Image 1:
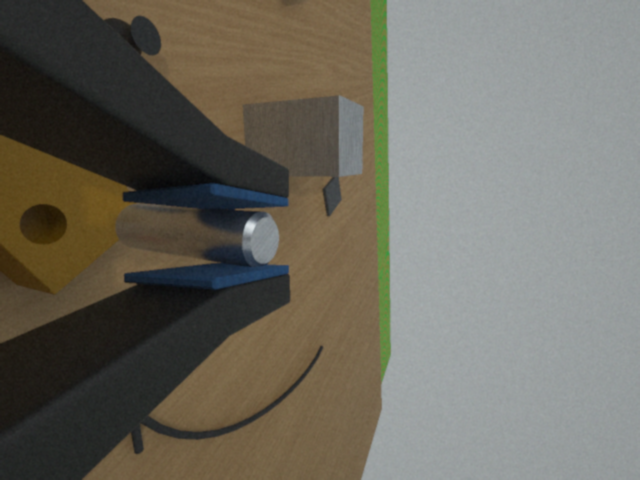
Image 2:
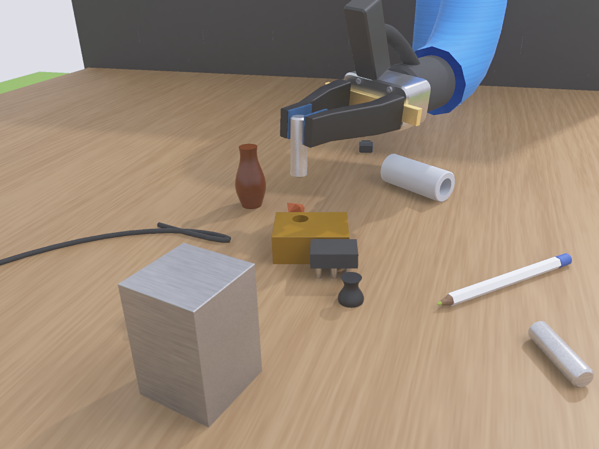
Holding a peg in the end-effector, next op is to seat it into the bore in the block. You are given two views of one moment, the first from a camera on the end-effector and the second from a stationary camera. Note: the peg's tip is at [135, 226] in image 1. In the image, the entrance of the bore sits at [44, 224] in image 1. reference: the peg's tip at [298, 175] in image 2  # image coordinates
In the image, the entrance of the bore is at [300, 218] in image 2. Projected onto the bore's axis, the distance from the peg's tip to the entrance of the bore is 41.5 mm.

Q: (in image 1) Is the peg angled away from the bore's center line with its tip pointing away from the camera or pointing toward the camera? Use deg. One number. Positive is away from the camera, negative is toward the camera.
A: 3

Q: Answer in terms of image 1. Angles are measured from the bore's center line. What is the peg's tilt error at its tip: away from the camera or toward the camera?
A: The tip is off by 3° away from the camera.

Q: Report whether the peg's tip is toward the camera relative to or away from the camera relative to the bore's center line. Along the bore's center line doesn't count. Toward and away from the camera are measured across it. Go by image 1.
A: away

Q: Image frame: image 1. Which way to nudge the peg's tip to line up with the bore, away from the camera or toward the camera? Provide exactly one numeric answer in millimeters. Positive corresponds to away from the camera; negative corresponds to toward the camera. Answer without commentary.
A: -3.0

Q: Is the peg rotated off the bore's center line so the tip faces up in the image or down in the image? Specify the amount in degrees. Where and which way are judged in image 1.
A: 0°

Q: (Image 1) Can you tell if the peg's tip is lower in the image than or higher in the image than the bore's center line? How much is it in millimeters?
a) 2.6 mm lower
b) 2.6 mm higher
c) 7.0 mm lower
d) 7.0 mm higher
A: b

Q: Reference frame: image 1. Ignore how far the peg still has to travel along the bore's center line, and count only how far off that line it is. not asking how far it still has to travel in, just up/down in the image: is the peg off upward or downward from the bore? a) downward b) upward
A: b
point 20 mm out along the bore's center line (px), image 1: [80, 228]
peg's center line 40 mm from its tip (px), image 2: [299, 127]
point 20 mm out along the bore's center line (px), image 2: [299, 197]
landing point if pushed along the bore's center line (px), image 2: [299, 220]
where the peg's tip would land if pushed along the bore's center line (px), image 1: [55, 218]
